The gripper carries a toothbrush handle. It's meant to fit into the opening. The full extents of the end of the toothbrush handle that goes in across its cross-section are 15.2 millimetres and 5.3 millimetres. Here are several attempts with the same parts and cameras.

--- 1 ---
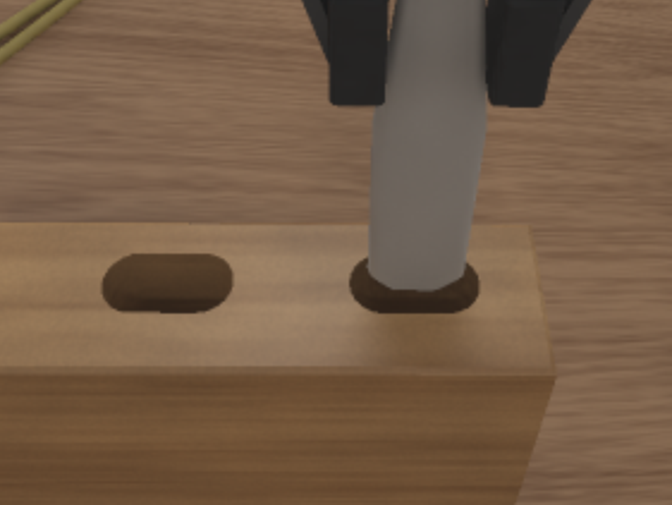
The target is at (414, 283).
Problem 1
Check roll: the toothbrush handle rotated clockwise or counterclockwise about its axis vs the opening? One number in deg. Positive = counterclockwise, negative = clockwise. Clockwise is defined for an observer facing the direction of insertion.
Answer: 0
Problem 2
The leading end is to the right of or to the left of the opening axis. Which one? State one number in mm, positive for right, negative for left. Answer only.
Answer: 0
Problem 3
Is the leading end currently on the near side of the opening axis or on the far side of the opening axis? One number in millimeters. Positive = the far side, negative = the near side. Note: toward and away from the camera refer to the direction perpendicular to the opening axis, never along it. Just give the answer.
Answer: 0
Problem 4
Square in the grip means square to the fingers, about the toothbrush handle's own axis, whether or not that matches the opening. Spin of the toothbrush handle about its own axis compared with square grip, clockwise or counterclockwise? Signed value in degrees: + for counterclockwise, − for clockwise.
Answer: 0
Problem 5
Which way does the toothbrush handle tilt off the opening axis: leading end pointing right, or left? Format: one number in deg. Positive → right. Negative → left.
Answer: 0
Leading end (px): (414, 281)
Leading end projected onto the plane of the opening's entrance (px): (414, 283)
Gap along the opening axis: 0 mm

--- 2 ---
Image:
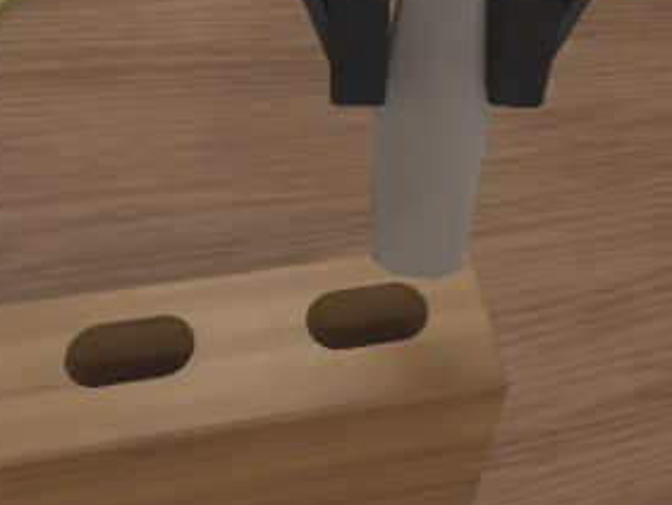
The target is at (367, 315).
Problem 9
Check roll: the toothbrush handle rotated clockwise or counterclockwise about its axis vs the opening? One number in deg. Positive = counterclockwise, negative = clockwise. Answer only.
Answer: -18
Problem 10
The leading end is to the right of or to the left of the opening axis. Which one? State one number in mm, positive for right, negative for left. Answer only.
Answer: +7
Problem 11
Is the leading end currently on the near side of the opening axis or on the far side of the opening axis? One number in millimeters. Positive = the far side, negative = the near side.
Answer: +3
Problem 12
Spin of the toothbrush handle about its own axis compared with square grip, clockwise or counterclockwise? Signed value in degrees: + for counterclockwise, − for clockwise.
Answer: -8
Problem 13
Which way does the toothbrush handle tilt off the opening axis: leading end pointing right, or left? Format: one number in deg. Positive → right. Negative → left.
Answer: +1
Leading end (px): (415, 268)
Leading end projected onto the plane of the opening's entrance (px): (410, 305)
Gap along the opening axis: 12 mm

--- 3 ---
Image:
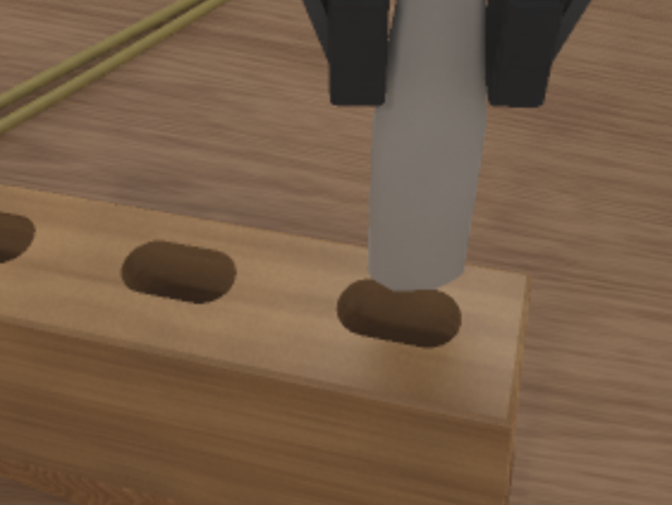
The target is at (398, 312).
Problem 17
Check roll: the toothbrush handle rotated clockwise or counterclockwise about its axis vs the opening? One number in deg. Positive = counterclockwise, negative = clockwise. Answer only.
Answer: +18
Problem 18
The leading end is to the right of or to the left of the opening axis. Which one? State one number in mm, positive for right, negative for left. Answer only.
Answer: +3
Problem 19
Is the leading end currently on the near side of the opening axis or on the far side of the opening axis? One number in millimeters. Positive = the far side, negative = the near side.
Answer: 0
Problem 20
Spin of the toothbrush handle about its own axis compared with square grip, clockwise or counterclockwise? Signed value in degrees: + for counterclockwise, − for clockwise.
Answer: +3
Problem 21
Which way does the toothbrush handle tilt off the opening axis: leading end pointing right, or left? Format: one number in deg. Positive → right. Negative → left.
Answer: -4
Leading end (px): (414, 281)
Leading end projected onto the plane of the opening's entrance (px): (415, 308)
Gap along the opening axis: 8 mm

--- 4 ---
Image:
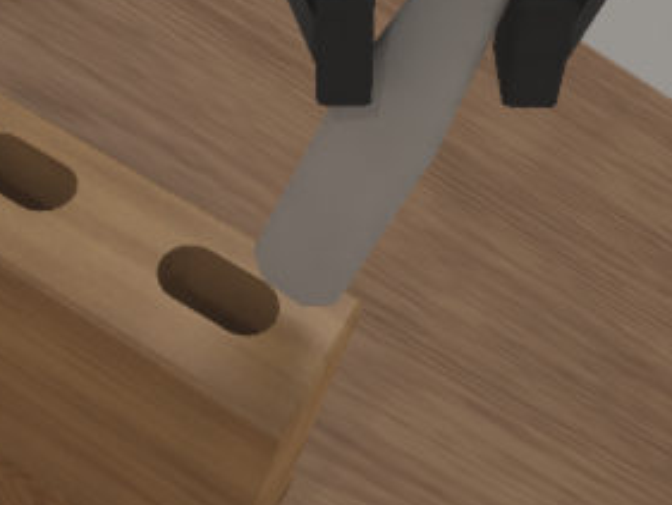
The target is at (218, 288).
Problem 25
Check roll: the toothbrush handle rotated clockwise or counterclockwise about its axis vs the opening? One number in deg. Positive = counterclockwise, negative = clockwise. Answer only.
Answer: +1
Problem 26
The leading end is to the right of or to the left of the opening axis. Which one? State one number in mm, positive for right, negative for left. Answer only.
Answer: +10
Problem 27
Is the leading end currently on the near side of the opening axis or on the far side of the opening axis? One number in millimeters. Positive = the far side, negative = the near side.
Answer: 0
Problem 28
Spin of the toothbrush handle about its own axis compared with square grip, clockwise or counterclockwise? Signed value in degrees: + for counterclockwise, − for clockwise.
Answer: -25
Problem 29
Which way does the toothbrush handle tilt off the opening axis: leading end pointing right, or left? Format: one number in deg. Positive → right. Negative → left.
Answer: -9
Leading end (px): (287, 287)
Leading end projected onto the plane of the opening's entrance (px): (281, 308)
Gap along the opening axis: 6 mm

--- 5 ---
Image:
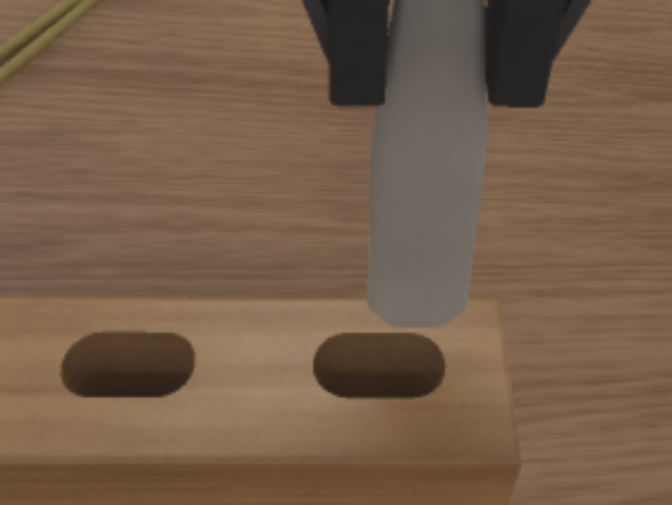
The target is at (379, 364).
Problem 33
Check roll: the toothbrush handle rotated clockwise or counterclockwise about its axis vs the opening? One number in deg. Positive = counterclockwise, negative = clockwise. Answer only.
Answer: 0
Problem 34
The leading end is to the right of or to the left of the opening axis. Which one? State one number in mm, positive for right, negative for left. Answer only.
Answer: +5
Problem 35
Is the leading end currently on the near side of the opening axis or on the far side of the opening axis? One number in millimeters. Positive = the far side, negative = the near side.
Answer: +4
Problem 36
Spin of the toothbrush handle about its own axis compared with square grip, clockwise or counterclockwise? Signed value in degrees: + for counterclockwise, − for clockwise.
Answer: 0
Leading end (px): (416, 319)
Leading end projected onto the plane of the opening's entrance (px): (413, 347)
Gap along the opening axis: 8 mm

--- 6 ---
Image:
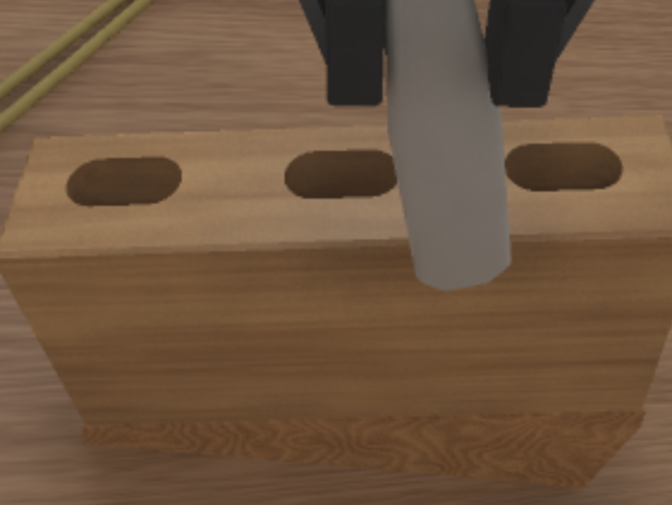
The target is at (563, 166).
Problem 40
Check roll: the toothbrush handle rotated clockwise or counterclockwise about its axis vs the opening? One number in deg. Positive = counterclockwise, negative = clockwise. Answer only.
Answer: +7
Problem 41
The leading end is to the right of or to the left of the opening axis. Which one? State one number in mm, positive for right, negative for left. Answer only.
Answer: -14
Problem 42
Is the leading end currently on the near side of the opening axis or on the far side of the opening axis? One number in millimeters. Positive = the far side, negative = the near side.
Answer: -27
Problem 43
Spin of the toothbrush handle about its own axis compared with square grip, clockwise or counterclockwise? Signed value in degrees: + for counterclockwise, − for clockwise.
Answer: +7
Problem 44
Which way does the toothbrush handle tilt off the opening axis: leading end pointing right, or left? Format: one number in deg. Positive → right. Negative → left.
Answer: +6
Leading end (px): (464, 278)
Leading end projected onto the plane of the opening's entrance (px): (464, 280)
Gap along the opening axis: 1 mm
